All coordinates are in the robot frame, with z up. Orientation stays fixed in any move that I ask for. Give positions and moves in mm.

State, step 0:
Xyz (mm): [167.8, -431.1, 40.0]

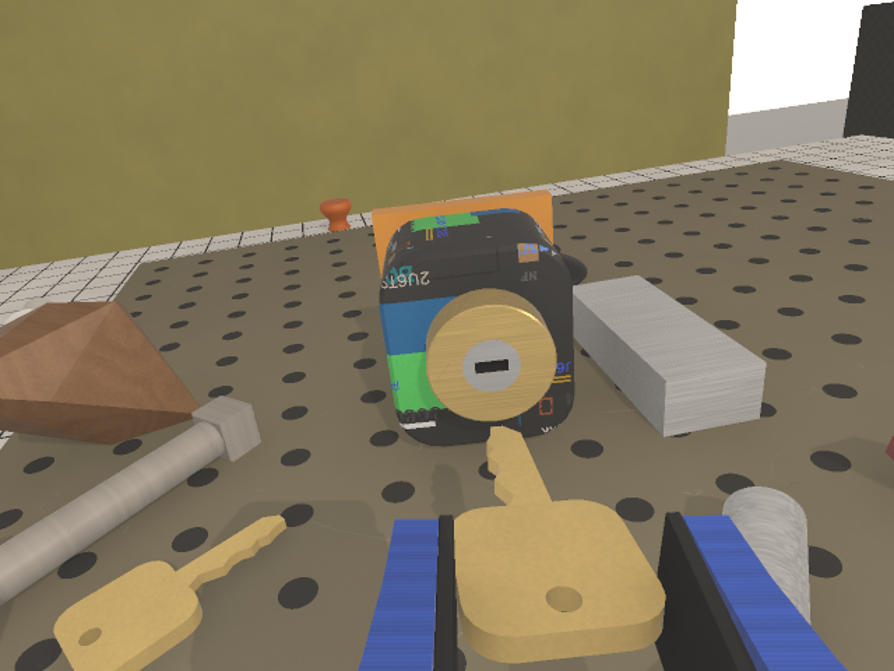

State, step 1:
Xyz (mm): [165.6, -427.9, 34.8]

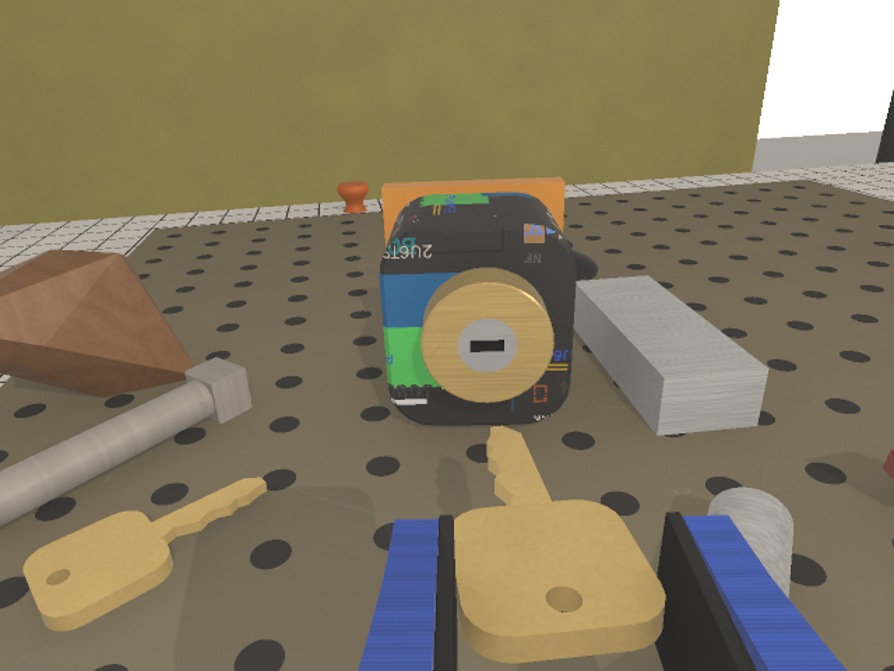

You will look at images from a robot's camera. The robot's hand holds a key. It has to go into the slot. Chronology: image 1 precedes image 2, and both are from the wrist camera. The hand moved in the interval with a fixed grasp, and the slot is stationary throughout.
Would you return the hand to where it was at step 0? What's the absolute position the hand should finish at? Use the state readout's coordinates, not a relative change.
[167.8, -431.1, 40.0]
